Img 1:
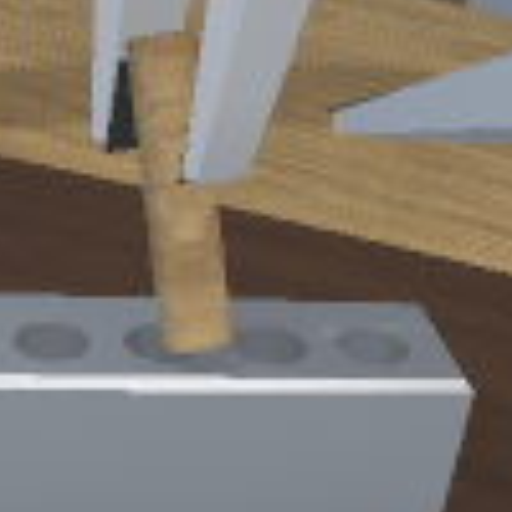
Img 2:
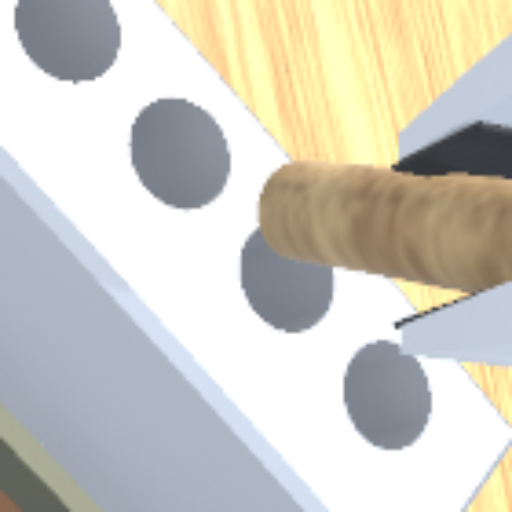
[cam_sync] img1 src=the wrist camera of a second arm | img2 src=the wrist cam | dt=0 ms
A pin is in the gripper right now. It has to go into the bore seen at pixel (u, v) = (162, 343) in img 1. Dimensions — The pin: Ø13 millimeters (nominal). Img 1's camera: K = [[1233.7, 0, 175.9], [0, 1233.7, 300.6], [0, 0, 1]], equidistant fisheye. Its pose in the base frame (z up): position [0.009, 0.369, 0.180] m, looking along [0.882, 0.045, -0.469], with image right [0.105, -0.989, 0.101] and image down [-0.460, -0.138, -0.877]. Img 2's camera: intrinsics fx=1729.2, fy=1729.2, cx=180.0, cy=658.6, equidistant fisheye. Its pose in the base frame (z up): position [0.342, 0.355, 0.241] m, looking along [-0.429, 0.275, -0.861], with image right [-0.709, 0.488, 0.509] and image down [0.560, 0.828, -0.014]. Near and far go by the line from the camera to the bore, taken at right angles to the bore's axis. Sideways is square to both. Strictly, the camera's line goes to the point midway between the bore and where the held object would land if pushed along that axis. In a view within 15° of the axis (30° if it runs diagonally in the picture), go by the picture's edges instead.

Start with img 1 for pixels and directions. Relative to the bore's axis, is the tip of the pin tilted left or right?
Right
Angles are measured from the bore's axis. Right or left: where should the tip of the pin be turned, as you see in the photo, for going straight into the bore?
left
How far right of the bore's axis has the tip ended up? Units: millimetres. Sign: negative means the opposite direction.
6
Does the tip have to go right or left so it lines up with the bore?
Left
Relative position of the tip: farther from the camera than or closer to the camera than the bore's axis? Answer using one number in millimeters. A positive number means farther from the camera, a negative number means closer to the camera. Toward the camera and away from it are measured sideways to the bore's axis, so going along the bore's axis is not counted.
-5
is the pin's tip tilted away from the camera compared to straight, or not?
no
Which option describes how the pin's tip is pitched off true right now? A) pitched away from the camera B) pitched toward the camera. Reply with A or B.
B
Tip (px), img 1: (196, 341)
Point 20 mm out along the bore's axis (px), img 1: (172, 249)
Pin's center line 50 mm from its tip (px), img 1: (166, 72)
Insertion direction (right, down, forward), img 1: [-0.10, 0.88, 0.47]
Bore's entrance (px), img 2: (287, 276)
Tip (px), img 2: (302, 210)
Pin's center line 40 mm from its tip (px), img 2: (494, 237)
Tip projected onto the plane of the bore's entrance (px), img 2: (284, 217)
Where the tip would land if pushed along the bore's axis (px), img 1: (194, 359)
